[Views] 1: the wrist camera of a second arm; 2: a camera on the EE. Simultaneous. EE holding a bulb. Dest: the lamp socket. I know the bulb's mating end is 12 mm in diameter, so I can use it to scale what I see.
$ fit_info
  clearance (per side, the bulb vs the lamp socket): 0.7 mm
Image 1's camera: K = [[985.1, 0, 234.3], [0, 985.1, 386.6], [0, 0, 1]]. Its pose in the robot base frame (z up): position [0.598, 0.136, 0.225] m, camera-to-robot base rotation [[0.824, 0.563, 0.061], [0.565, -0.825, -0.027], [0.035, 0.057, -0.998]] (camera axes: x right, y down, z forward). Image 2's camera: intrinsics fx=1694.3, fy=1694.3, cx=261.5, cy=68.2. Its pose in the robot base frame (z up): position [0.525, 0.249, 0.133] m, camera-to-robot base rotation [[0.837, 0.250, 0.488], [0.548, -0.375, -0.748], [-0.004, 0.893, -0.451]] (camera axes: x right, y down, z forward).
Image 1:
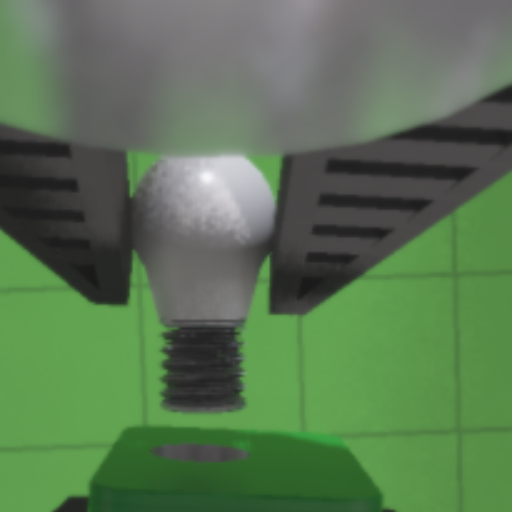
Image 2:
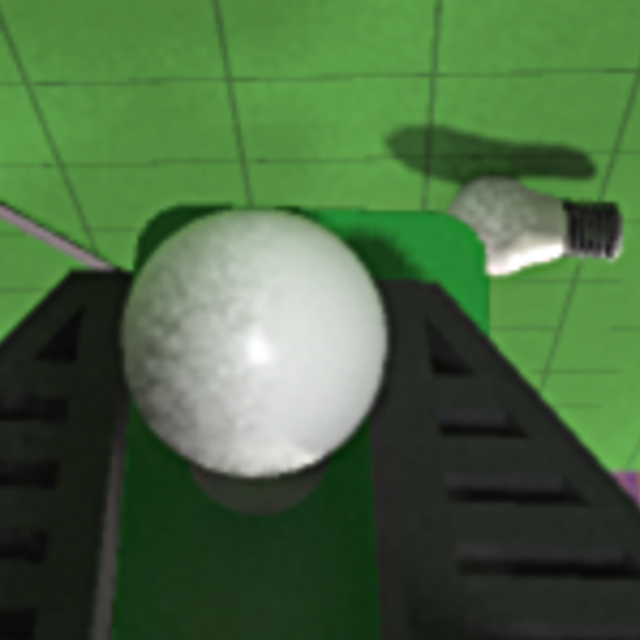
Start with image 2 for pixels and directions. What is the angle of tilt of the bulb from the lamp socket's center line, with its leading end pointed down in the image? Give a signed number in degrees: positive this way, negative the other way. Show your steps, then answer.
Leading end at [261, 410]
30 mm back along its center line: [251, 321]
If it were straight, that would be at [270, 317]
The difference has a component of 3.2 px down in the image
At about 13.81 px/mm, that's 3.2 / 13.81 = 0.2 mm
Its rear end leans asin(0.2 / 30) = 0° that way
Final answer: 0
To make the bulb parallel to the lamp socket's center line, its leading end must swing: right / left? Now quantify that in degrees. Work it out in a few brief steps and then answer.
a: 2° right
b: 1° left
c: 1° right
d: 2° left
Leading end at [261, 410]
30 mm back along its center line: [251, 321]
If it were straight, that would be at [270, 317]
The difference has a component of 18.7 px left
At about 14.16 px/mm, that's 18.7 / 14.16 = 1.3 mm
Its rear end leans asin(1.3 / 30) = 2° that way, so its leading end points right
Final answer: d
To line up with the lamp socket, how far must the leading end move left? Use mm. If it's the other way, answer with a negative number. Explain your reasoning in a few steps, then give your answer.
Leading end at [261, 410], lamp socket at [257, 438]
Gap along the axis ≈ 5.8 mm
Pushed straight in, it lands at [259, 424]
Its miss has a component of 1.9 px right
Scale that way ≈ 11.13 px/mm
Offset = 1.9 / 11.13 = 0.2 mm
Final answer: 0.2
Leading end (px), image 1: [202, 407]
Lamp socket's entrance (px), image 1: [199, 452]
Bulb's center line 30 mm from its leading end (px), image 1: [202, 178]
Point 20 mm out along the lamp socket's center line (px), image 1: [206, 301]
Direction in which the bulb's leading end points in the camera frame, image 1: [0.00, 0.99, 0.12]
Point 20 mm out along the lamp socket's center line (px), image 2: [263, 387]
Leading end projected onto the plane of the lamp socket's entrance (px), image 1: [201, 450]
